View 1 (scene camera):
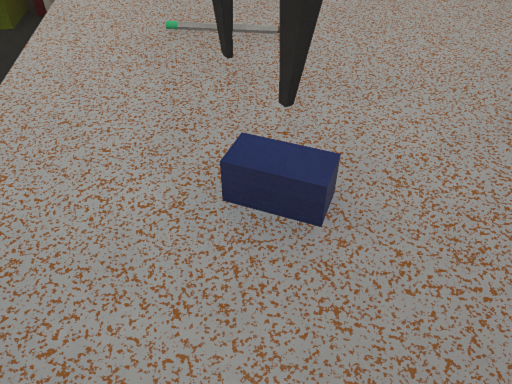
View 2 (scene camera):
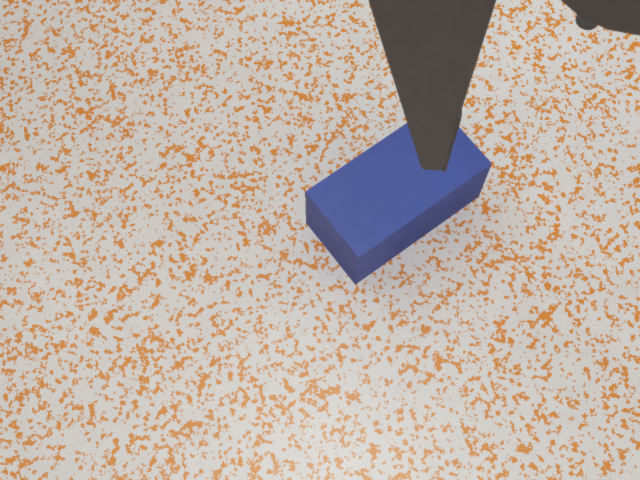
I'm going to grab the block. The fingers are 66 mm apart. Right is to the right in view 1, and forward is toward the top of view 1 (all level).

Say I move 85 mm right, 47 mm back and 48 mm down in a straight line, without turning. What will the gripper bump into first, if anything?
Nothing
